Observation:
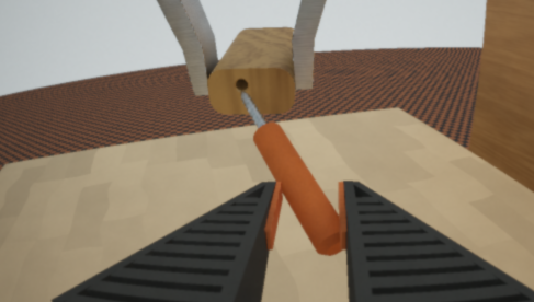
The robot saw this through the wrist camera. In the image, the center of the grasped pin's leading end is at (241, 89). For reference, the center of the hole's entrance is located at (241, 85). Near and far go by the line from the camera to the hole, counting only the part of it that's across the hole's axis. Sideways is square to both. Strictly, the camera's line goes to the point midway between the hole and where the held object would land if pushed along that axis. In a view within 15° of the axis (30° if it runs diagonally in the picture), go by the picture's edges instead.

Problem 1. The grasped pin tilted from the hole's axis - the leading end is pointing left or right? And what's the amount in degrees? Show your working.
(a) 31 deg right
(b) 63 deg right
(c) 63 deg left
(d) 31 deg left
Leading end at (241, 89)
50 mm back along its center line: (294, 178)
If it were straight, that would be at (211, 162)
The difference has a component of 85.2 px right
At about 3.3 px/mm, that's 85.2 / 3.3 = 25.8 mm
Its back end leans asin(25.8 / 50) = 31° that way, so its leading end points left
=> d
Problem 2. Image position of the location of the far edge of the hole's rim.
(239, 90)
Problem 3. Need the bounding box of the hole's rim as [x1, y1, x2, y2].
[235, 79, 247, 91]
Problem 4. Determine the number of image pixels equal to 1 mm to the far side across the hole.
2.2
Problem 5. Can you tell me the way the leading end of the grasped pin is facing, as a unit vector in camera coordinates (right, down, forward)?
[-0.47, -0.67, 0.58]
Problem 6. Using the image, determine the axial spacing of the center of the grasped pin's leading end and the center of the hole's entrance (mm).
4.3
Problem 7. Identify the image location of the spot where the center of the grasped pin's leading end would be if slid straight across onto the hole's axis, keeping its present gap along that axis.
(239, 89)
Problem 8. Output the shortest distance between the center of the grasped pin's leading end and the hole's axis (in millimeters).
0.6
